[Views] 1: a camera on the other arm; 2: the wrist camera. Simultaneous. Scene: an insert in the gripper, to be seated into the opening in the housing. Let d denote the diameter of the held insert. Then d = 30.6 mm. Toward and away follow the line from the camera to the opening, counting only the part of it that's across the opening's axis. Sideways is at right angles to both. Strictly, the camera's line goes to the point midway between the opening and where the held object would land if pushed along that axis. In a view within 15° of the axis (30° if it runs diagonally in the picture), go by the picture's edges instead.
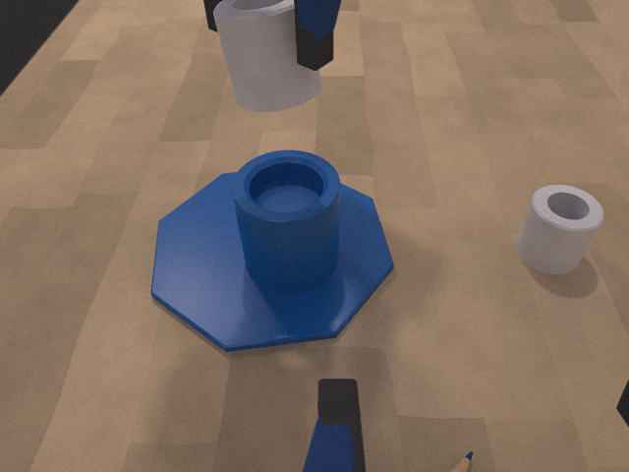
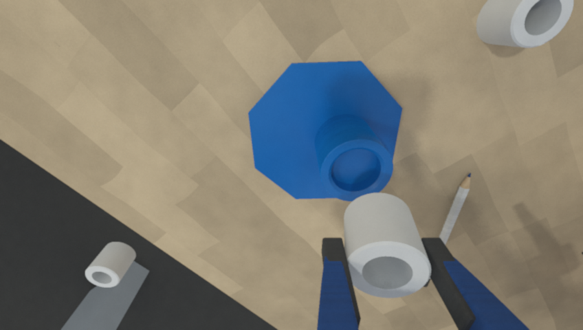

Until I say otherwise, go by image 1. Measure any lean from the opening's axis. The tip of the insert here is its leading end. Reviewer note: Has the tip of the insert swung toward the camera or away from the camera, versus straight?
The tip has swung 7° toward the camera.

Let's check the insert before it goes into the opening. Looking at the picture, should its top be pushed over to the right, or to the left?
Right

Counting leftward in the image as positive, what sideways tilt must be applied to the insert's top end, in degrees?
-7°
